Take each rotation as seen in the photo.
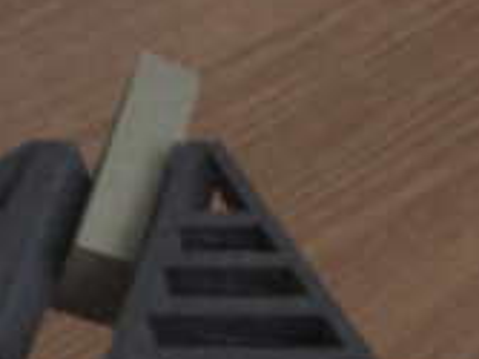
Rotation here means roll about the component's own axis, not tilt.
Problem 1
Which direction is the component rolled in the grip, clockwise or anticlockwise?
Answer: Clockwise

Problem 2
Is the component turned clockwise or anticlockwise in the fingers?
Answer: Clockwise
